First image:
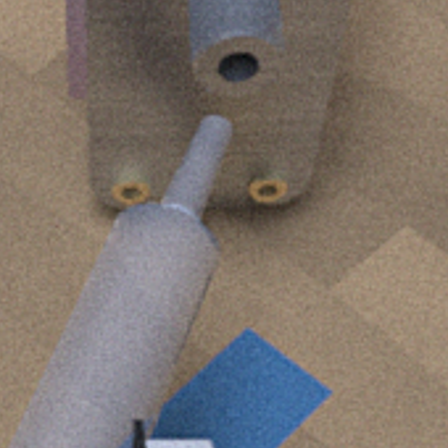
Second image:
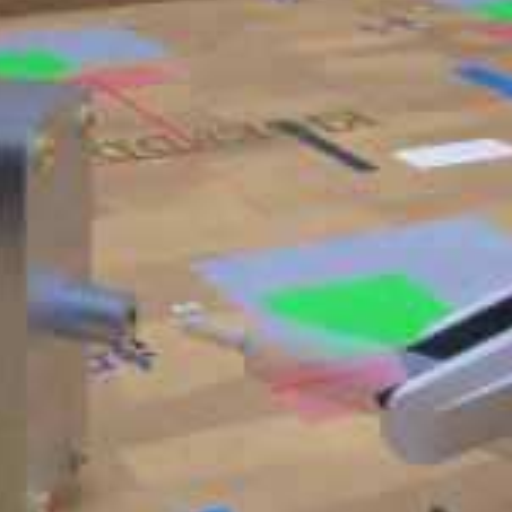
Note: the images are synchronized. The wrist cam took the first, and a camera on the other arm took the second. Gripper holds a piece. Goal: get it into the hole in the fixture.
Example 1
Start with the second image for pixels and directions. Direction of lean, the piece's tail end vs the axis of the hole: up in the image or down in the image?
Down
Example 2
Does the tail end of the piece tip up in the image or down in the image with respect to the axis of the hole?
Down
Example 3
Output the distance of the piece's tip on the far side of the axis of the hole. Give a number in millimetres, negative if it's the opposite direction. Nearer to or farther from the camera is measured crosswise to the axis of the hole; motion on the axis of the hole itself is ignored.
-3.7
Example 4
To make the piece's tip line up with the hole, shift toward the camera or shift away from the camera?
Away
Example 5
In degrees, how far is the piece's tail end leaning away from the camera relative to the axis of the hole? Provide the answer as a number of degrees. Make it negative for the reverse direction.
-20
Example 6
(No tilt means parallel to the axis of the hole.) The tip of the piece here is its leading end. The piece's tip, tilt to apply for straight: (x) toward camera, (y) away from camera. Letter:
x
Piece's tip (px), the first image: (217, 128)
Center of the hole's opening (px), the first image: (238, 67)
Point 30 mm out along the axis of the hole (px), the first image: (259, 317)
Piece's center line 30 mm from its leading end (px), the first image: (110, 372)
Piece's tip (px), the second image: (185, 323)
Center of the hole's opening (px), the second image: (130, 320)
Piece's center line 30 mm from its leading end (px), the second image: (348, 371)
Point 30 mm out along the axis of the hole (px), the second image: (311, 353)
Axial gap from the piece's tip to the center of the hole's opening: 10.2 mm
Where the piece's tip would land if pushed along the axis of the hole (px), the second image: (125, 313)
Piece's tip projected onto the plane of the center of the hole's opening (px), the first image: (211, 48)
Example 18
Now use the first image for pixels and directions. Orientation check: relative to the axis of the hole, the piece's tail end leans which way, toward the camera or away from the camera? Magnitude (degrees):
Toward, 7 deg
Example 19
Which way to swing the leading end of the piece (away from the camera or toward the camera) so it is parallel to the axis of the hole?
Toward
